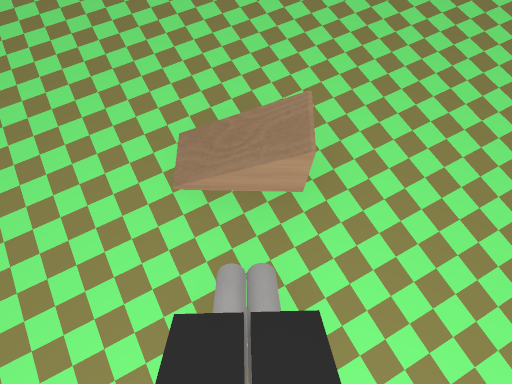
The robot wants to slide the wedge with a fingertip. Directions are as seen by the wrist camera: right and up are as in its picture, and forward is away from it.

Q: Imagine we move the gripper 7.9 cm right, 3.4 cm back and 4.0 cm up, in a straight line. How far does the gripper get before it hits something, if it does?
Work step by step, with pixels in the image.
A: Path of the gripper's tip: (246, 275) to (470, 184)
Height above the table: 1.1 cm to 6.0 cm
Nothing is in the way.
Answer: All the way

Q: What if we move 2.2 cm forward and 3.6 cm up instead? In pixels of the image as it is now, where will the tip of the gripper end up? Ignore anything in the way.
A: (247, 194)
